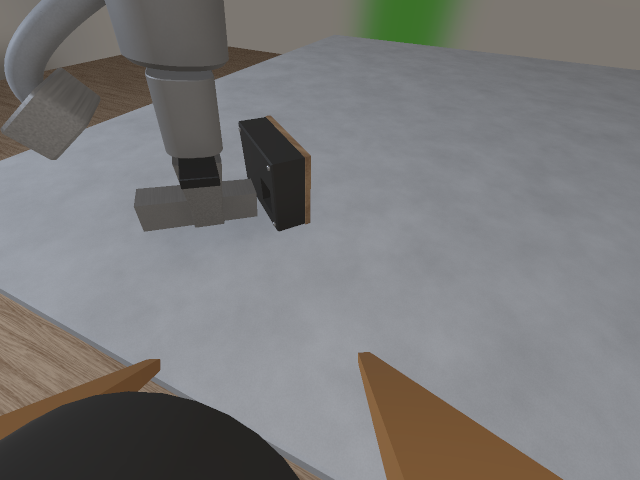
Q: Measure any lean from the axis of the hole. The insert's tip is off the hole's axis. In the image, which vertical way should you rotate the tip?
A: Up
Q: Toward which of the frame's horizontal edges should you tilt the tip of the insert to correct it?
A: Toward the top edge
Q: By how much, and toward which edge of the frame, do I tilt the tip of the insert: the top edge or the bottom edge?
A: 7.8° toward the top edge
